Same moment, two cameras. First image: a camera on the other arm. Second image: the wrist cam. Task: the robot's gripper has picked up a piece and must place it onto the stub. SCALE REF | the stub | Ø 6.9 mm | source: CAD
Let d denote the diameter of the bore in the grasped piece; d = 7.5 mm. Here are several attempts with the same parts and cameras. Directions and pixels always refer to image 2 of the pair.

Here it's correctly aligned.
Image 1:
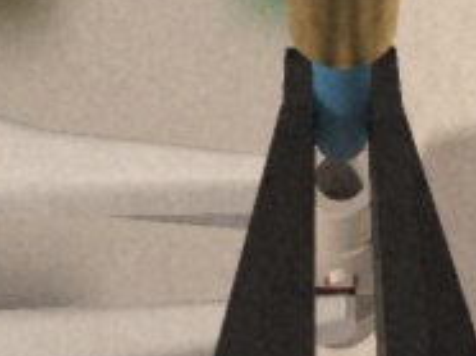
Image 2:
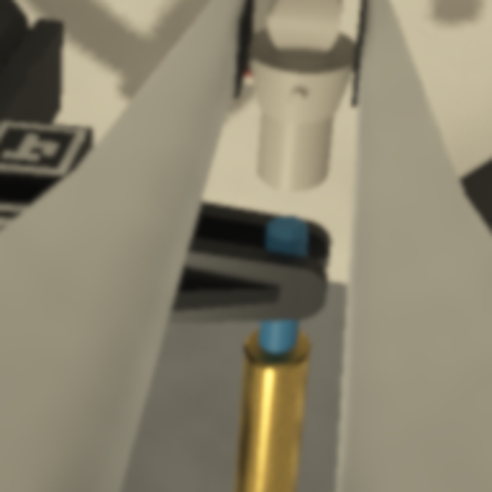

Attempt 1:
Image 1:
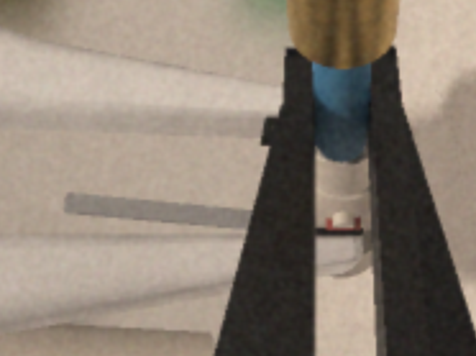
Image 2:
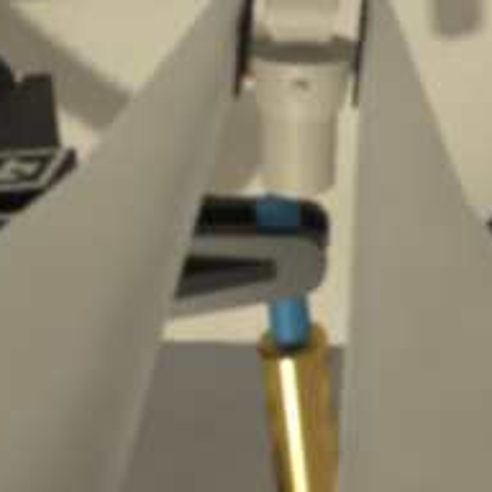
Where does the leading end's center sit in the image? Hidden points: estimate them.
(298, 182)

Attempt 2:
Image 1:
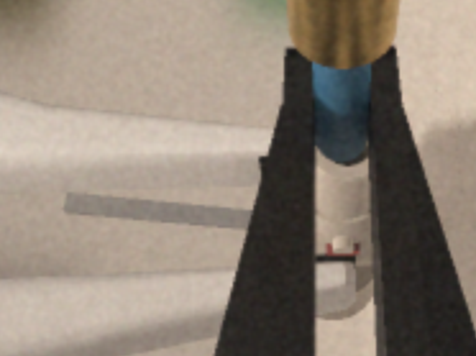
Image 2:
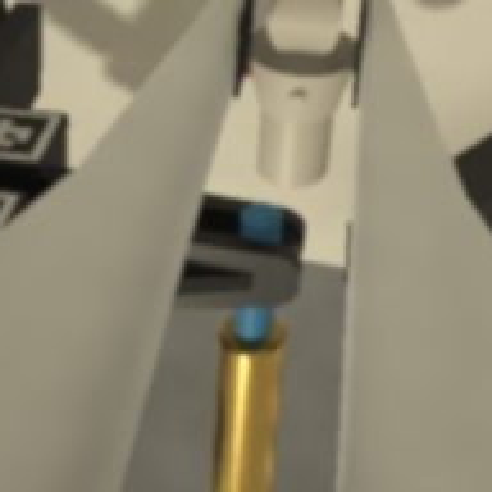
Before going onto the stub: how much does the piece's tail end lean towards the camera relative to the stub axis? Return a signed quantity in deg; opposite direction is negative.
2
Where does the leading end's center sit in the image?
(292, 167)

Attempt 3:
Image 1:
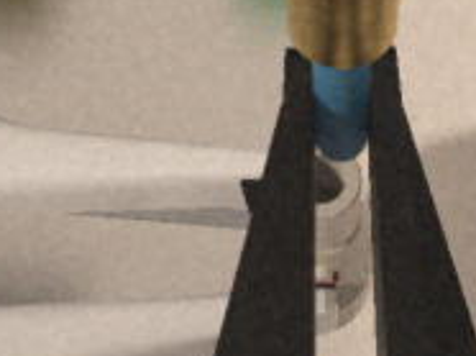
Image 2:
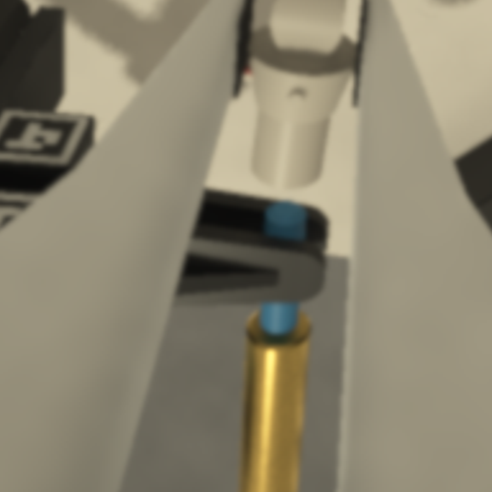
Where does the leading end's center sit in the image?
(286, 169)
